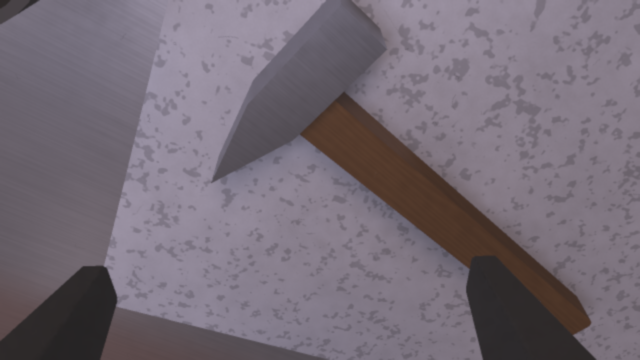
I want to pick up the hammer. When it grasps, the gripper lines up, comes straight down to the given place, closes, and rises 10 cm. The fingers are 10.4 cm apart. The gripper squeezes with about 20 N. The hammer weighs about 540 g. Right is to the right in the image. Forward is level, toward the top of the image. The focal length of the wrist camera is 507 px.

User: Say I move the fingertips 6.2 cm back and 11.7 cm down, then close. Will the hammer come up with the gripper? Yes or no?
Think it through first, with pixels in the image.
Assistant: Open fingertips: (207, 205) and (396, 200)
Their height above the table: 0.8 cm
Way in: a finger hits the hammer at (407, 219).
Answer: No
